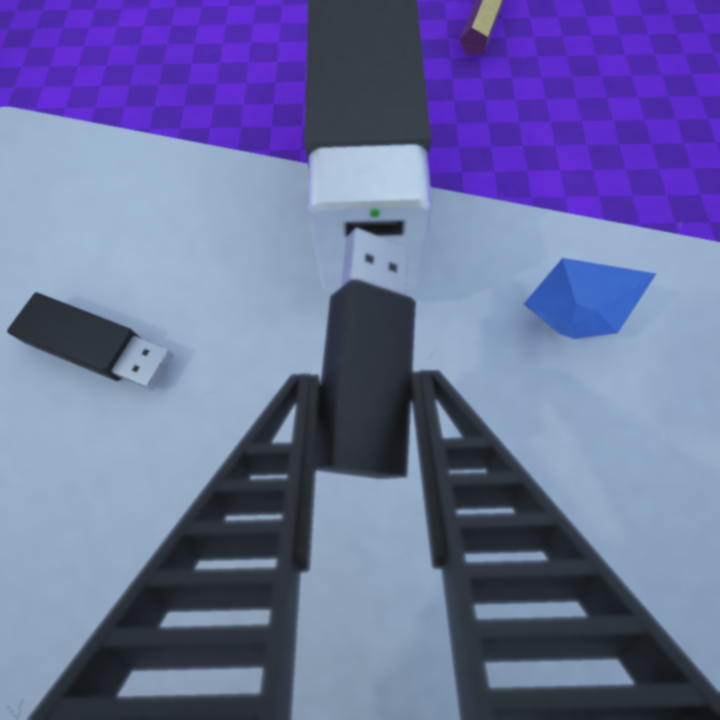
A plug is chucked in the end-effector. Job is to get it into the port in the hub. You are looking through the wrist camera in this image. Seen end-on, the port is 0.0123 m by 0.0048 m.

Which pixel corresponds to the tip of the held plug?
(377, 242)
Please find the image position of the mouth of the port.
(374, 228)
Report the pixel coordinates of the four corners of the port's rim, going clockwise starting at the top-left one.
(345, 222), (404, 220), (402, 234), (346, 236)
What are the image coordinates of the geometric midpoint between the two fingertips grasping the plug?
(365, 380)
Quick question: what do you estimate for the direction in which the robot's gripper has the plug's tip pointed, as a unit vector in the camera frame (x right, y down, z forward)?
[0.08, -0.94, 0.32]
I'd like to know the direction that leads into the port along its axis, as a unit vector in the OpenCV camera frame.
[-0.02, -0.93, 0.37]
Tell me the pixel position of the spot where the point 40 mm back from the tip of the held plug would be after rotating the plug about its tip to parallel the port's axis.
(386, 441)
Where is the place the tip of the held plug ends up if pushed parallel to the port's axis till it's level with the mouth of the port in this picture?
(376, 215)
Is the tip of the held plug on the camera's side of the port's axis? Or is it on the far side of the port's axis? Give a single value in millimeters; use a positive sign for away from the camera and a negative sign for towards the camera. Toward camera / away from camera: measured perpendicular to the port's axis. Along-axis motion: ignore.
-4.4
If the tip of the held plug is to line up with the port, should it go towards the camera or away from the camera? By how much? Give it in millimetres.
Away, 4.4 mm
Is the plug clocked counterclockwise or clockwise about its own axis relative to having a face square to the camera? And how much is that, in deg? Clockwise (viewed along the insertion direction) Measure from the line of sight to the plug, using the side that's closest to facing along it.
Clockwise, 29°
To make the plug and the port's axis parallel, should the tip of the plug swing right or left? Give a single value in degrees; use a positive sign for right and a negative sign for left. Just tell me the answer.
-6
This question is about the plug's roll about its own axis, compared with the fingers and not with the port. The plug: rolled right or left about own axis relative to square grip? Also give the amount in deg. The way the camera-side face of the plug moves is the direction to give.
Right, 30°
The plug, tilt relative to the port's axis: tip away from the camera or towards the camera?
Towards
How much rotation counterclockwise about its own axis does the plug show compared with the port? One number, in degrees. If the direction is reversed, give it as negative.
-30
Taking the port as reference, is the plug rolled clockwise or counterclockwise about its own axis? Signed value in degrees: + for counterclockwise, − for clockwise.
-30
